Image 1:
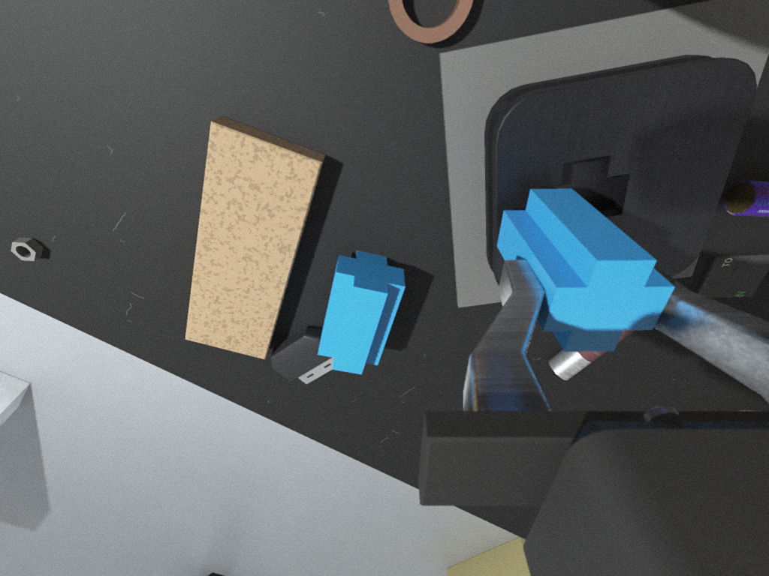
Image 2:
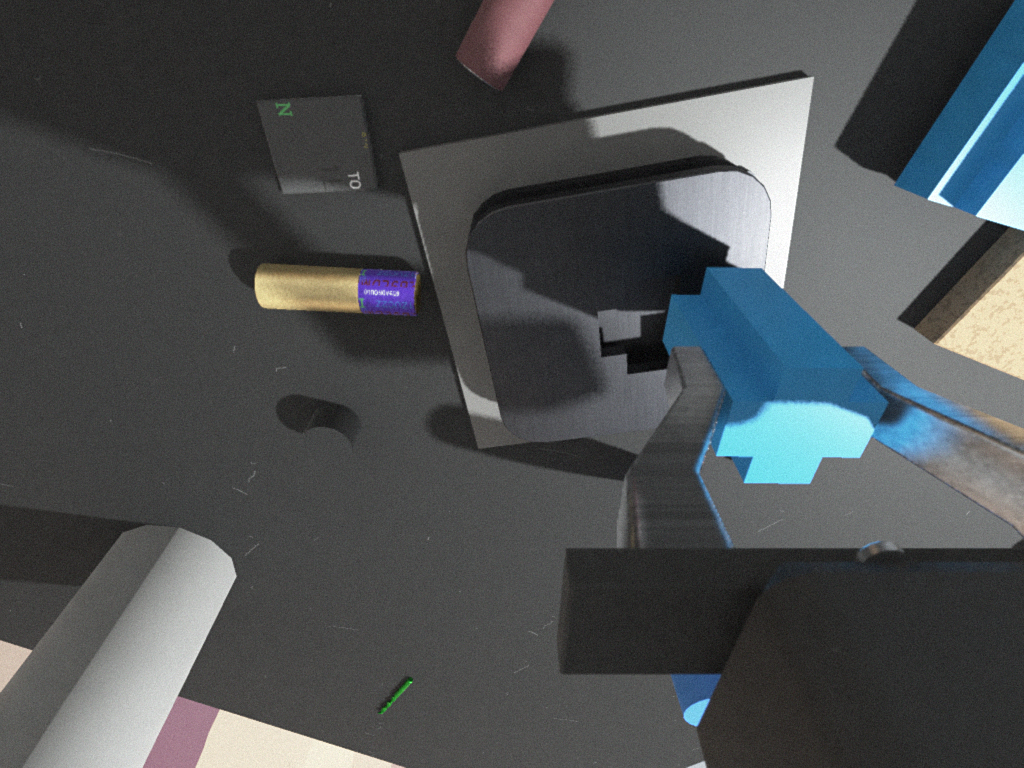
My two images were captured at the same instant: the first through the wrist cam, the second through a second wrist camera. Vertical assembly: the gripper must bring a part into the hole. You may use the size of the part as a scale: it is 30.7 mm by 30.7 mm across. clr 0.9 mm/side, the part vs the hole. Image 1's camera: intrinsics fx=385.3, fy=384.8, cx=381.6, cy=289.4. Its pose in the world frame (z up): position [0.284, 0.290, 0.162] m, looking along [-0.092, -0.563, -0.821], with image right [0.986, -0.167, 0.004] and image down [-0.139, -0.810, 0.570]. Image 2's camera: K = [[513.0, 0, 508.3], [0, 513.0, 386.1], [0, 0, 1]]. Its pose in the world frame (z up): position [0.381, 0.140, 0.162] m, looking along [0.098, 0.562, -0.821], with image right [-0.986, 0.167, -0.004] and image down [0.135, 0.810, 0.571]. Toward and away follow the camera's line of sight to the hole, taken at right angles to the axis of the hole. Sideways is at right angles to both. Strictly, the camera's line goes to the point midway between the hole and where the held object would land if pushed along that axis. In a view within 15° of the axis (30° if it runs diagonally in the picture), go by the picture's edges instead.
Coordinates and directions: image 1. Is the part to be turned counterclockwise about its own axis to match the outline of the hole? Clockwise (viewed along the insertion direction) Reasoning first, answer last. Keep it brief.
Across its tip, its midline runs from (500, 228) to (581, 228)
Matched to the hole, that would run from (499, 234) to (583, 221)
So it's rolled about 10° clockwise
Answer: Yes
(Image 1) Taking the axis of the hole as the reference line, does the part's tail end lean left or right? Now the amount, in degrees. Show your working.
Tip at (540, 228)
50 mm back along its center line: (606, 309)
If it were straight, that would be at (604, 309)
The difference has a component of 1.5 px right
At about 4.03 px/mm, that's 1.5 / 4.03 = 0.4 mm
Its tail end leans asin(0.4 / 50) = 0° that way
Answer: 0°
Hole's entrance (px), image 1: (581, 201)
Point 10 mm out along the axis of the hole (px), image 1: (593, 212)
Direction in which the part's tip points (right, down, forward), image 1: [-0.01, -0.57, 0.82]
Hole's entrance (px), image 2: (652, 327)
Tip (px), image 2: (720, 318)
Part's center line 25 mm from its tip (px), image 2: (753, 365)
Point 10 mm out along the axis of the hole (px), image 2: (659, 344)
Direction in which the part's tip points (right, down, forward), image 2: [0.01, -0.57, 0.82]
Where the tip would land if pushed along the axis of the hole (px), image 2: (711, 306)
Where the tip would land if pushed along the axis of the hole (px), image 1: (533, 219)
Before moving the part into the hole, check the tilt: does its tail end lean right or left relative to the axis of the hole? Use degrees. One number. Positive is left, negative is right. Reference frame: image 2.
+1
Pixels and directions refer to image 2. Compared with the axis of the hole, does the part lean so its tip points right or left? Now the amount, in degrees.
1° right
